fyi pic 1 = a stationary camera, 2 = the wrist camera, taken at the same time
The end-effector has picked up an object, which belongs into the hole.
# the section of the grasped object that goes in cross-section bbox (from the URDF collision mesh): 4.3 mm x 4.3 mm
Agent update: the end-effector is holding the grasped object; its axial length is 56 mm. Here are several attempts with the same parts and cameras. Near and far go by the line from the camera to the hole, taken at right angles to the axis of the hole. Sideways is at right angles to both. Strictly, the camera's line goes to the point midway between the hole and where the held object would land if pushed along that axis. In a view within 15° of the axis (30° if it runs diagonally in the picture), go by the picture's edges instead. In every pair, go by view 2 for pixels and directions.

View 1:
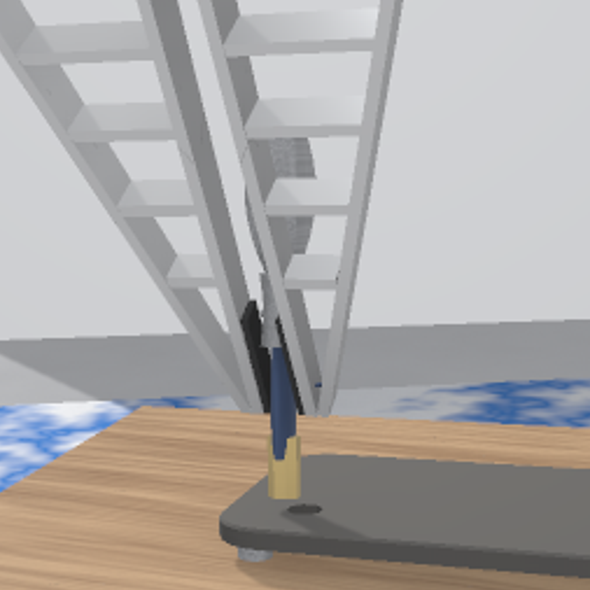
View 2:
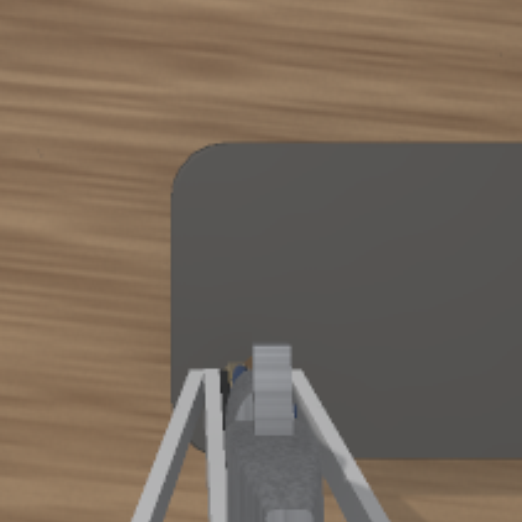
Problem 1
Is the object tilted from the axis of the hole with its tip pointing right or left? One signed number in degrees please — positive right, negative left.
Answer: -2
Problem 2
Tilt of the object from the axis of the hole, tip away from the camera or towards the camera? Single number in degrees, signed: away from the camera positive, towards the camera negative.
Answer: 6
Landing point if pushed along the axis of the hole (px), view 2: (235, 376)

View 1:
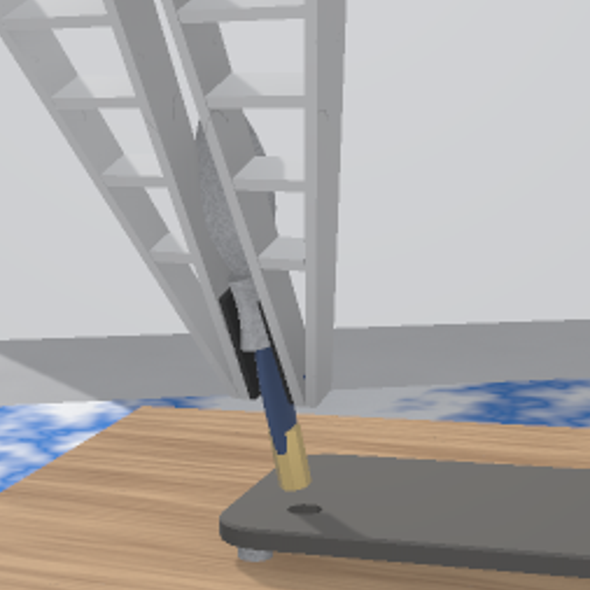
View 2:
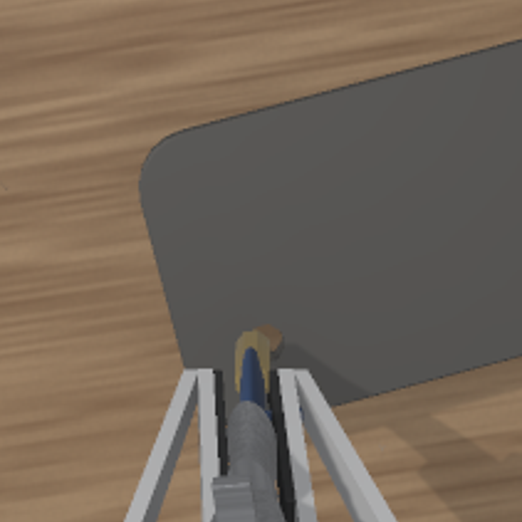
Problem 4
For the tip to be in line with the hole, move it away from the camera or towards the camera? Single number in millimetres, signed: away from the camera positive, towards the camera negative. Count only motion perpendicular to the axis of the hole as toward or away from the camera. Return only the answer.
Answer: 1.3
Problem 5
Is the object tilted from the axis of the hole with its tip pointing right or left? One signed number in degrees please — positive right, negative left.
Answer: 7
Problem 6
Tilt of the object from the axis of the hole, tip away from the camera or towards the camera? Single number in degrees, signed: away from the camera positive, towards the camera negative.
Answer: -6
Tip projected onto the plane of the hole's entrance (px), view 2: (251, 337)

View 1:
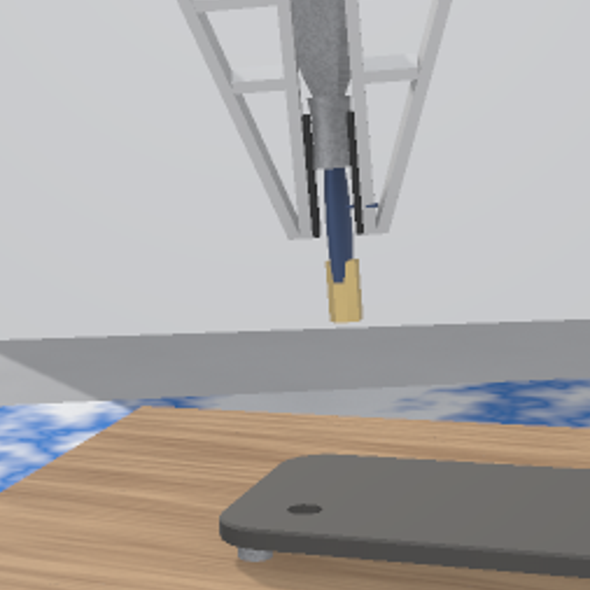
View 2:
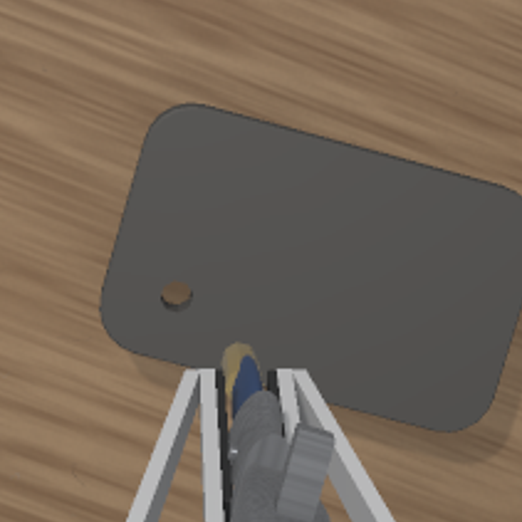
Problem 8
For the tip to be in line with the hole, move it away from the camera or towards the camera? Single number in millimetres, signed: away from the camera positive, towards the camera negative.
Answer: 1.8
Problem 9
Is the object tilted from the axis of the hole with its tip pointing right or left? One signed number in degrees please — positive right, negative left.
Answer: 1
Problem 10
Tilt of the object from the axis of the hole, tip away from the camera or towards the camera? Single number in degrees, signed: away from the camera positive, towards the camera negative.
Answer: 5
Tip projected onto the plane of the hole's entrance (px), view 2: (221, 277)

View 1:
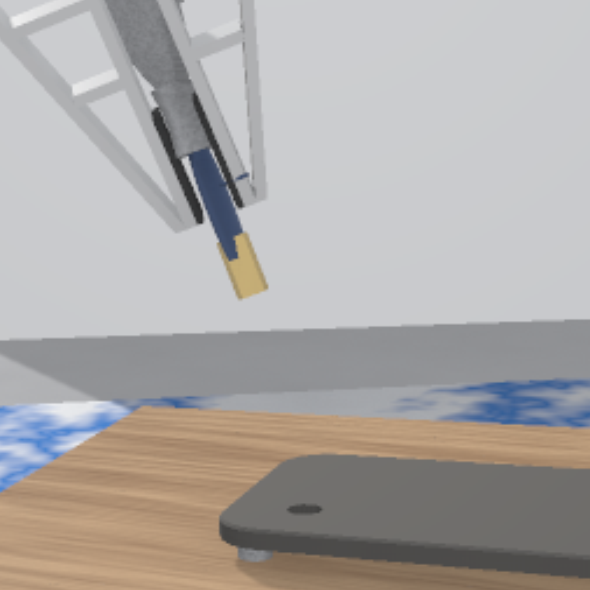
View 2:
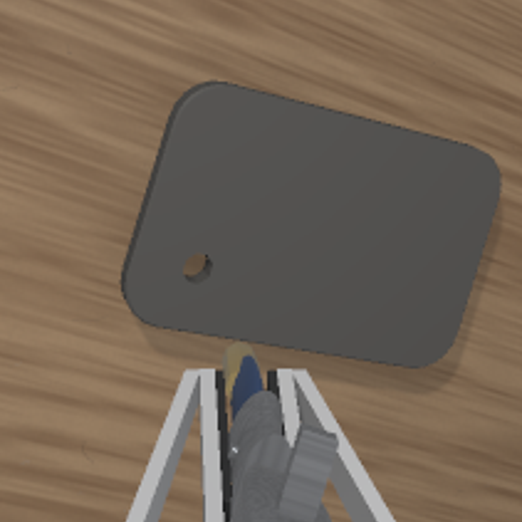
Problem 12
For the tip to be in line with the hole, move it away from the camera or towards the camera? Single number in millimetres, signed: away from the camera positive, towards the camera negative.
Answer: 4.8
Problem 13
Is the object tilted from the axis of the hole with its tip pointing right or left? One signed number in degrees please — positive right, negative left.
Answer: 10
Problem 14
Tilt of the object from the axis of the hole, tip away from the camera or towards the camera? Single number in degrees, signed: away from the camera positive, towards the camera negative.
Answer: 17
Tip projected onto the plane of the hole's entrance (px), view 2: (164, 263)

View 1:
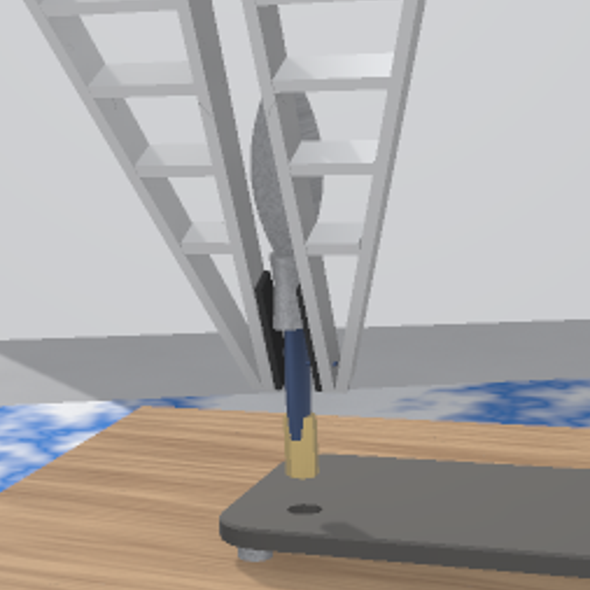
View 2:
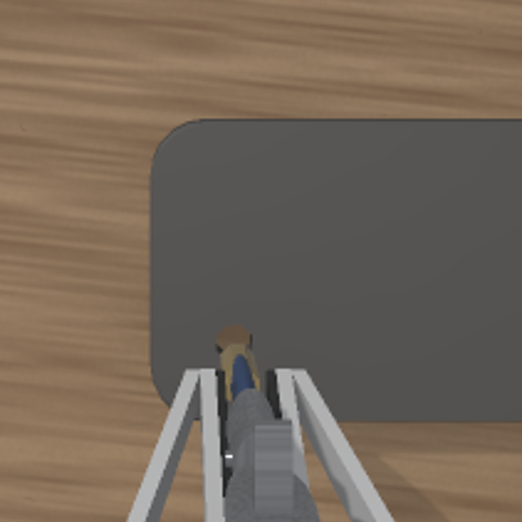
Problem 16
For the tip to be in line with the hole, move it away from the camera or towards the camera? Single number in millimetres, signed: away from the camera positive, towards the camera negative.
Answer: -0.2
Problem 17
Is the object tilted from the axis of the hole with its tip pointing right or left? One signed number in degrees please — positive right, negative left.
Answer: 0
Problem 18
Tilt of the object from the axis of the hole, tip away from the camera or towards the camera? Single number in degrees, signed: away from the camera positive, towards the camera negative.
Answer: 0
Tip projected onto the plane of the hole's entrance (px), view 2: (234, 345)

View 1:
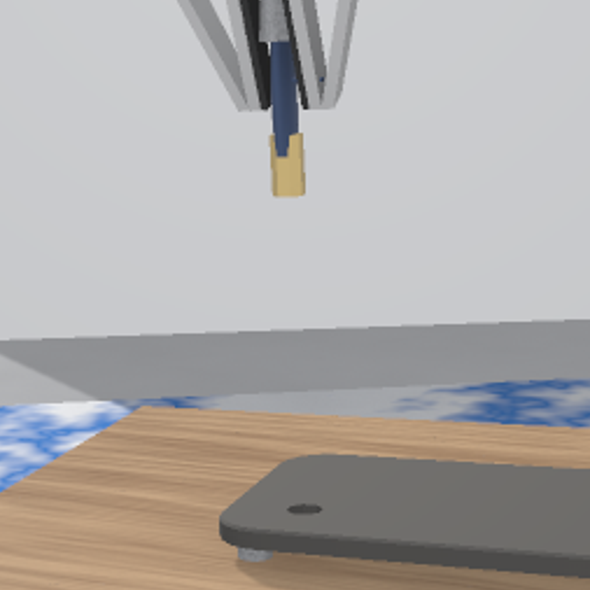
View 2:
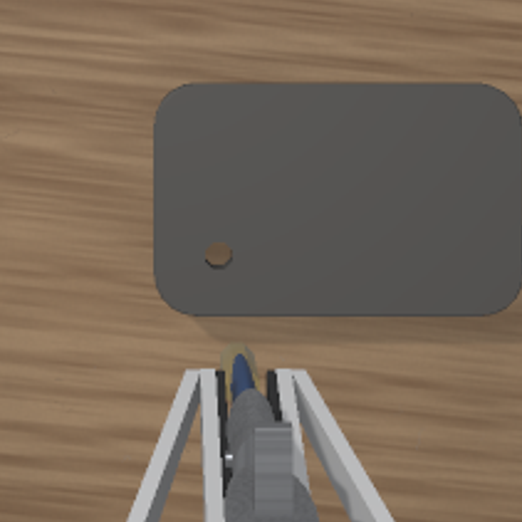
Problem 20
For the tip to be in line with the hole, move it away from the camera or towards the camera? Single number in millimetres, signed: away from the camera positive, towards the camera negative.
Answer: 0.0
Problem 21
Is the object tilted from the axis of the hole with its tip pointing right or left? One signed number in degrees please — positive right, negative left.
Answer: 0
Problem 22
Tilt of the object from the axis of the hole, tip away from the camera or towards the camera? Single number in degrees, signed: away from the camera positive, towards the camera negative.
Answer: 0
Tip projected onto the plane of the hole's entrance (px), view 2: (218, 255)
